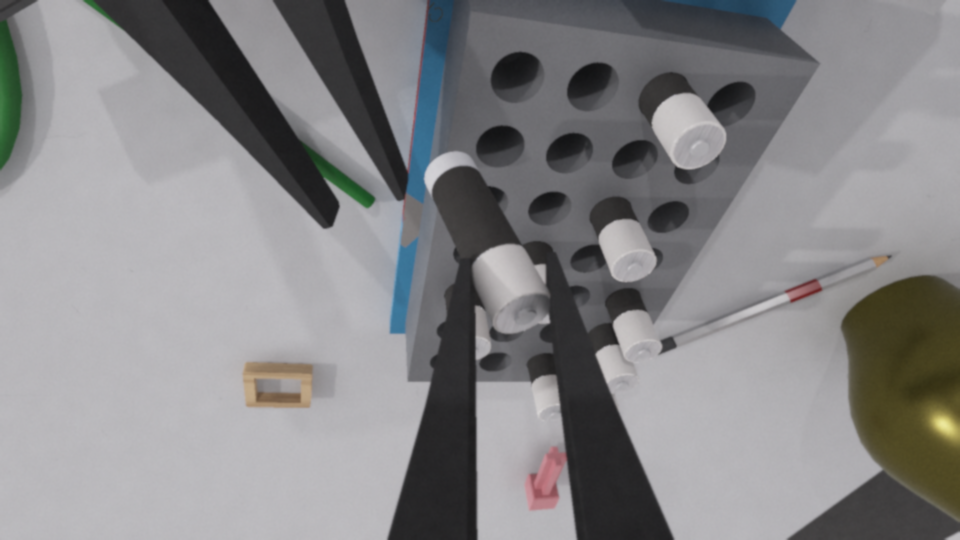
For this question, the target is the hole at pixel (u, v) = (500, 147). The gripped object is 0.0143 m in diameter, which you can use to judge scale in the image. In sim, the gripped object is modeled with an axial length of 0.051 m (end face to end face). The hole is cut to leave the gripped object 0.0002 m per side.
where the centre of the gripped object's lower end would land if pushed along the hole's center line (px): (444, 138)
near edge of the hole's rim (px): (496, 125)
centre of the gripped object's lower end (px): (449, 172)
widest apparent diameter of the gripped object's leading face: 53 px
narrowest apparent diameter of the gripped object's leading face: 39 px
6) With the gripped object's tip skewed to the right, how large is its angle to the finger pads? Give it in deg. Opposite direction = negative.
-20
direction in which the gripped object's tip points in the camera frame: [-0.36, -0.72, 0.60]
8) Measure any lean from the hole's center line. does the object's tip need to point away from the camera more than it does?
yes
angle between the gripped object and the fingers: 21°
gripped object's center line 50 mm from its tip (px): (524, 314)
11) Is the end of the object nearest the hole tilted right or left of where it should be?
left
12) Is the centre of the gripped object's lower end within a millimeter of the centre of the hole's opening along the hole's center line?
no
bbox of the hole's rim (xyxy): [475, 125, 524, 167]
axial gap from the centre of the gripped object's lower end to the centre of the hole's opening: 16.5 mm
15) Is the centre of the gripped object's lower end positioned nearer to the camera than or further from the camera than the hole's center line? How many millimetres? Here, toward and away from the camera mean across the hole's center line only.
nearer, 6.7 mm
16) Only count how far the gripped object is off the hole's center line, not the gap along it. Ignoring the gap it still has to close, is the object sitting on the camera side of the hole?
Yes
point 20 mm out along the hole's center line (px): (511, 188)
